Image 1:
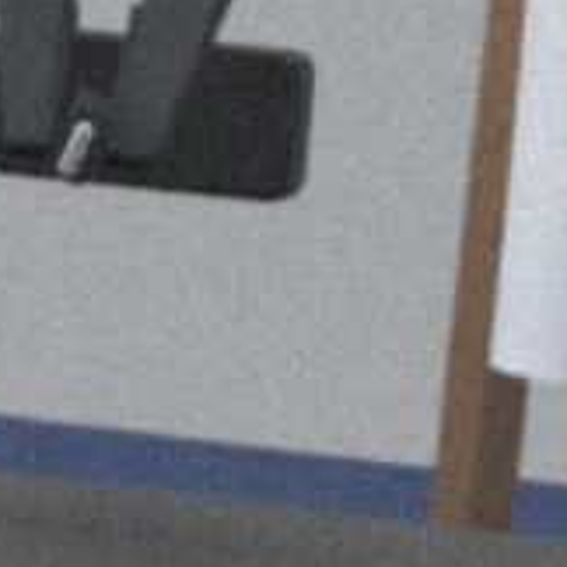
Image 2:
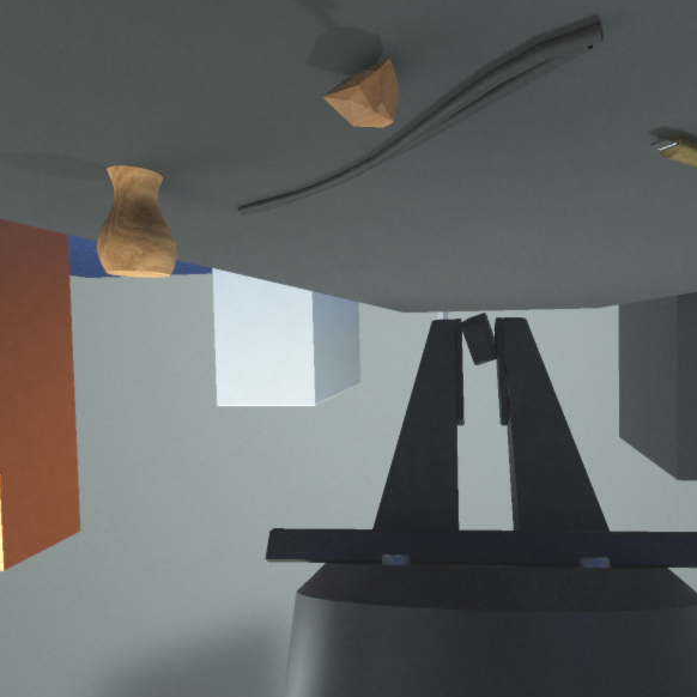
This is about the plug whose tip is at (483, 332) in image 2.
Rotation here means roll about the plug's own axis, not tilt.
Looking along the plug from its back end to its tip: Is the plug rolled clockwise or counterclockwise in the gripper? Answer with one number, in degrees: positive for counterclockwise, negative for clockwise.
18
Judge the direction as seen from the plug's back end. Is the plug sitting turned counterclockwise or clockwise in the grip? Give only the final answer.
counterclockwise
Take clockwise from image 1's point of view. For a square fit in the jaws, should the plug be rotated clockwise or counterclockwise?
counterclockwise
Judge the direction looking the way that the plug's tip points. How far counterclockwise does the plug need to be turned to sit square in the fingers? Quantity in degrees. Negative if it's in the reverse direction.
-18
